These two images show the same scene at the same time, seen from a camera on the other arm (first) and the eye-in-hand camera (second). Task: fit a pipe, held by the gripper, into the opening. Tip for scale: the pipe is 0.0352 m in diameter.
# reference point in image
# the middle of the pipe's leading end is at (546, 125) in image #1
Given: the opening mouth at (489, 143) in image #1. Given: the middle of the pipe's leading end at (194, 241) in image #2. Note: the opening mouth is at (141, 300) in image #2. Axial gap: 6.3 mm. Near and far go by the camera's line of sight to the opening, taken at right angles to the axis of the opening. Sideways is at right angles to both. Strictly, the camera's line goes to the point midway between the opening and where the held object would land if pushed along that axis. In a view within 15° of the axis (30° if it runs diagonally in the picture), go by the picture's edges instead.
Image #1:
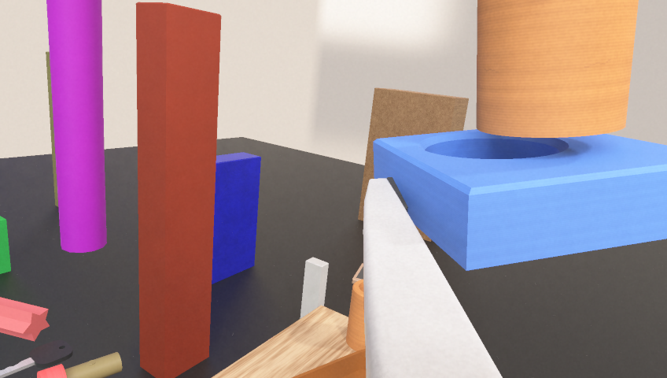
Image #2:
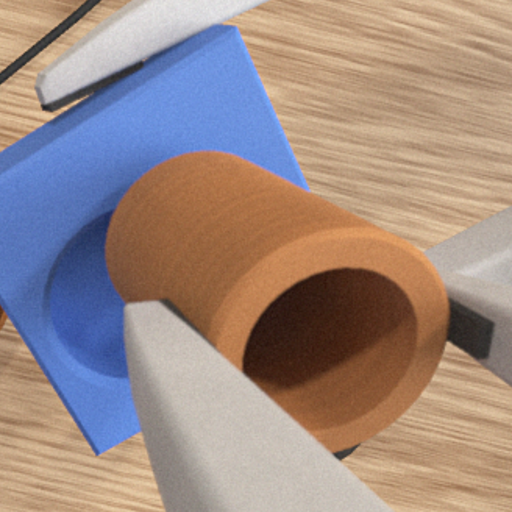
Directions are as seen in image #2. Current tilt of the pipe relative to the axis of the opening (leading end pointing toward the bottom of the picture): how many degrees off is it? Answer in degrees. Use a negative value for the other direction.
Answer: -2
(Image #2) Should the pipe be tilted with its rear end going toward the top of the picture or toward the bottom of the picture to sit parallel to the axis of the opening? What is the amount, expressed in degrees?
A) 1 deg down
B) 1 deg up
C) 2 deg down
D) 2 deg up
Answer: D
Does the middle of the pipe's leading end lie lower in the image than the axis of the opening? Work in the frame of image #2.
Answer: no
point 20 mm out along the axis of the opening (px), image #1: (492, 73)
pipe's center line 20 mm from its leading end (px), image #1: (550, 46)
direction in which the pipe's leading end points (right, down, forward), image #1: [0.08, 0.96, 0.28]
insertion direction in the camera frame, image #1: [0.06, 0.96, 0.28]
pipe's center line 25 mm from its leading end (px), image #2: (248, 285)
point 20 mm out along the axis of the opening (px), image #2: (174, 336)
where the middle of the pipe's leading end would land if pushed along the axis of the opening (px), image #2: (183, 233)
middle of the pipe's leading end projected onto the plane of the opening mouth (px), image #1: (544, 149)
